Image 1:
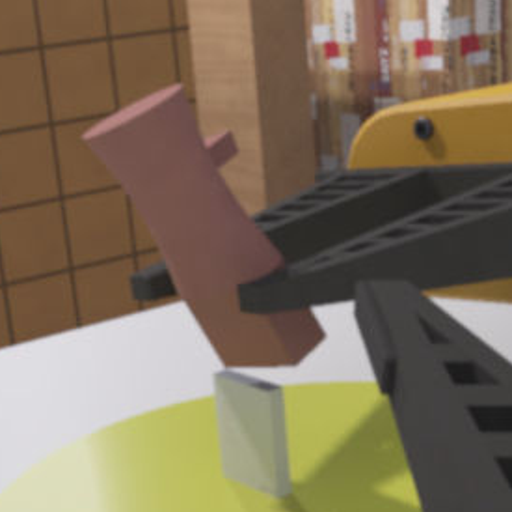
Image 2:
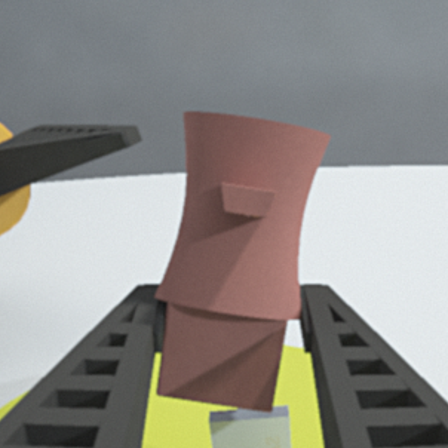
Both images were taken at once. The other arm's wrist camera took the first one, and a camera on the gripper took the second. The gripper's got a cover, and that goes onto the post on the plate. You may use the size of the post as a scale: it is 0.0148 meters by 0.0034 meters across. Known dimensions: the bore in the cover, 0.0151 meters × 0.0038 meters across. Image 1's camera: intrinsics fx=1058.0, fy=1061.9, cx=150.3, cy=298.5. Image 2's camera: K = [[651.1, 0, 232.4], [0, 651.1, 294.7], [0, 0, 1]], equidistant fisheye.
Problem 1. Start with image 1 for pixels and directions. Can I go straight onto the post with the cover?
No. Tilt the cover's upper end 24° right and 3° farther from the camera, pivoting on its leading end. Shift the cover 5.3 mm left and 3.0 mm farther from the camera. Then push it straight on.
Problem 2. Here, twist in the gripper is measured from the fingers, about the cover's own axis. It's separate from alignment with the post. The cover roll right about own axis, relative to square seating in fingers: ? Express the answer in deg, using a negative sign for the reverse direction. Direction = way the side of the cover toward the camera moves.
1
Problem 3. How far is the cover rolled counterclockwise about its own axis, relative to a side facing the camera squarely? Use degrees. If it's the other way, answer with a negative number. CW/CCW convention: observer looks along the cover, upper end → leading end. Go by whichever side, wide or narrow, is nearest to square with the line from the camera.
33
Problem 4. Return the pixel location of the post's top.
(246, 379)
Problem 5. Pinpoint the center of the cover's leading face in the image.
(274, 353)
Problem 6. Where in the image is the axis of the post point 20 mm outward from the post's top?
(236, 271)
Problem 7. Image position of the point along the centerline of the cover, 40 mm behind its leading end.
(156, 155)
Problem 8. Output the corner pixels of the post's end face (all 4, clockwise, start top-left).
(212, 373), (226, 368), (283, 386), (268, 392)
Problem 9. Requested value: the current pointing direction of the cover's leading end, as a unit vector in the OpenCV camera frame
[0.51, 0.82, 0.25]
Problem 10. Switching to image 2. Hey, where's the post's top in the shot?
(248, 413)
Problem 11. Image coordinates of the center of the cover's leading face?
(214, 398)
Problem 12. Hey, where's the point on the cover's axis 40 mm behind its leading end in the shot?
(249, 171)
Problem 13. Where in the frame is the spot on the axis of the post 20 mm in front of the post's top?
(239, 319)
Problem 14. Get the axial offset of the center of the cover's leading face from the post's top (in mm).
5.6 mm
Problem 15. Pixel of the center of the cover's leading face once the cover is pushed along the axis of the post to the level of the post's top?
(217, 422)
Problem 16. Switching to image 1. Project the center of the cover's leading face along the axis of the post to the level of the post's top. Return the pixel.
(277, 383)
